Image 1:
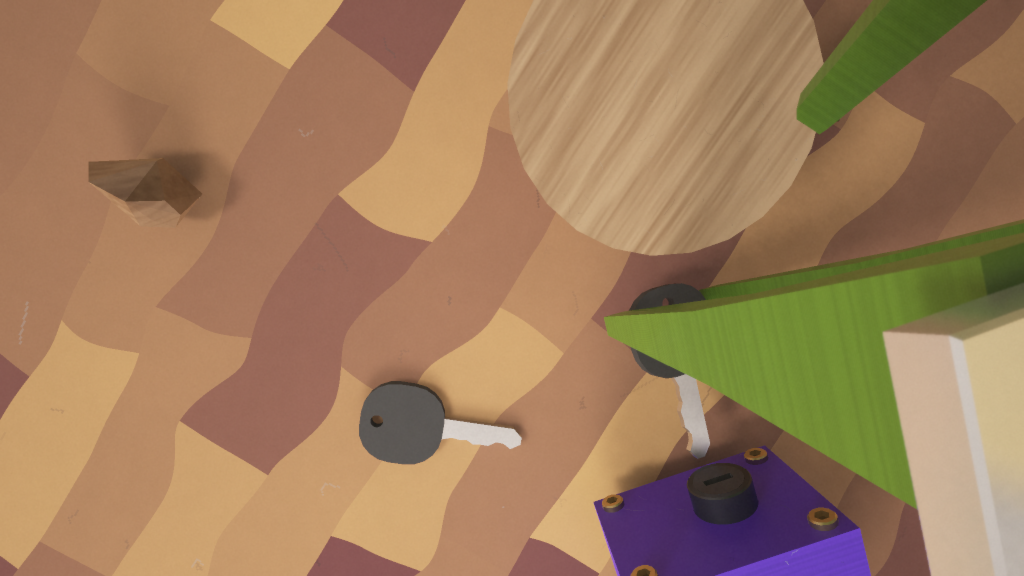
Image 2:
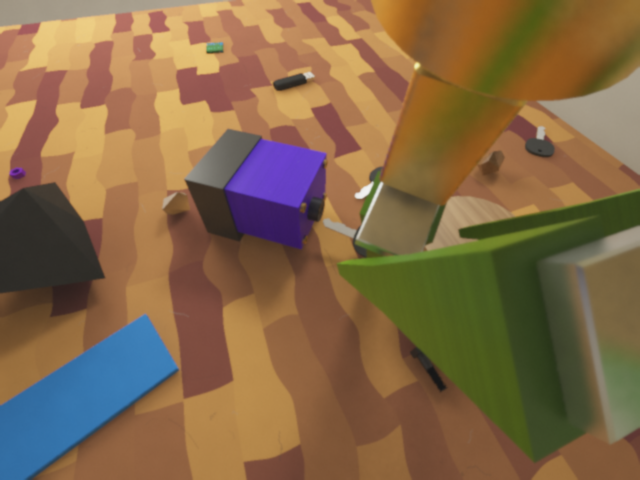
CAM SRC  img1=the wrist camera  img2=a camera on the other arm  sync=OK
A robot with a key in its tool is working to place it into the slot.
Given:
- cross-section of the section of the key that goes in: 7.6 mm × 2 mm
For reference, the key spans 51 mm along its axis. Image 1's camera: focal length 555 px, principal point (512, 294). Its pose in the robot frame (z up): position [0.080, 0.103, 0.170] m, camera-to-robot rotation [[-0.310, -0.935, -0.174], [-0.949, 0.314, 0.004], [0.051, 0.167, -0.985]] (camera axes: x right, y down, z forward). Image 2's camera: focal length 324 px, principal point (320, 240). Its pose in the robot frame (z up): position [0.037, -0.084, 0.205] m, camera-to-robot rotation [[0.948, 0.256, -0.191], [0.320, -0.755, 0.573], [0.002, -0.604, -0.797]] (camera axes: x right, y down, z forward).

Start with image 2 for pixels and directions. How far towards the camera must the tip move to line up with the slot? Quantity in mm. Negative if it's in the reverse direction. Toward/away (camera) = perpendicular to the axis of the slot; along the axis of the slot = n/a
8.9
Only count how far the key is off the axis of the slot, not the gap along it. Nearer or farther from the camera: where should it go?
nearer
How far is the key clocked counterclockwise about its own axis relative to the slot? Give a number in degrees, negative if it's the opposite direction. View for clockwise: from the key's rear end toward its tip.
16
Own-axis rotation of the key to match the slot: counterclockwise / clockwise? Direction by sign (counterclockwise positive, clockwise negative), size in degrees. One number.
-16
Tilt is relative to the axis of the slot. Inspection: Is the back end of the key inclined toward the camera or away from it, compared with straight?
The back end is inclined 2° away from the camera.
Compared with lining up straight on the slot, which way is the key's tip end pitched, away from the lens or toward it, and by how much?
Toward the lens, 2°
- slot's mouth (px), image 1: (718, 479)
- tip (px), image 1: (699, 456)
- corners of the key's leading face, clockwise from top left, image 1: (694, 456), (700, 454), (704, 456), (698, 458)
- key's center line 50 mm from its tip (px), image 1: (662, 291)
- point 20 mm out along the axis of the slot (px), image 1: (699, 414)
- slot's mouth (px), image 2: (321, 210)
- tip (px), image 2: (323, 220)
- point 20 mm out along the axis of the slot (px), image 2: (348, 217)
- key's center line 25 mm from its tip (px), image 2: (354, 233)
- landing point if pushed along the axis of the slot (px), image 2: (321, 220)
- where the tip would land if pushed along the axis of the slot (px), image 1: (700, 461)
